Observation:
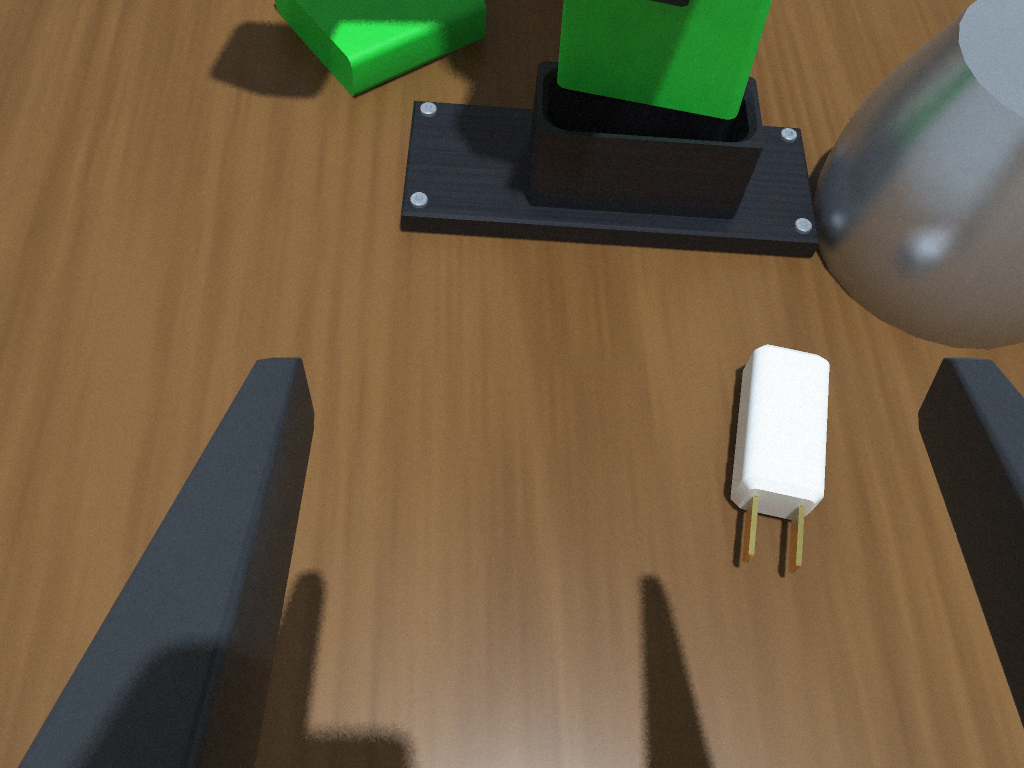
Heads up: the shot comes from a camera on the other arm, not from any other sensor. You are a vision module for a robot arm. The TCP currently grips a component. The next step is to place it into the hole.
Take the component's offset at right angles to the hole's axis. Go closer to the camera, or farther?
Closer.

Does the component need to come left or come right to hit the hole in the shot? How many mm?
Right, 1.4 mm

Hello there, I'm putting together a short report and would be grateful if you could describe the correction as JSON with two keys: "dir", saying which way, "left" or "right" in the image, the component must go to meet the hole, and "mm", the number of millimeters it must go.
{"dir": "right", "mm": 1.4}

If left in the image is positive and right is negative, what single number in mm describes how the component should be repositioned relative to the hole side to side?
-1.4 mm

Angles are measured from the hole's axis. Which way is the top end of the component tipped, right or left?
It's tipped left.

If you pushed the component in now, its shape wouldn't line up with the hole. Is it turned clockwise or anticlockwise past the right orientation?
It's turned clockwise past it.

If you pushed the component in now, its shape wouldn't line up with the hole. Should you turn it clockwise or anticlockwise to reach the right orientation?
Turn it anticlockwise.
